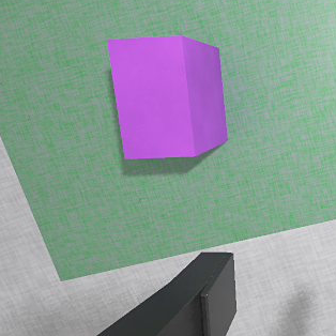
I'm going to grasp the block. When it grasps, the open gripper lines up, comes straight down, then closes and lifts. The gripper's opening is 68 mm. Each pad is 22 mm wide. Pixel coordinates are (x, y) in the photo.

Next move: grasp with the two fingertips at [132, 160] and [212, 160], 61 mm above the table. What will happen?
It's held firmly, and lifts cleanly.
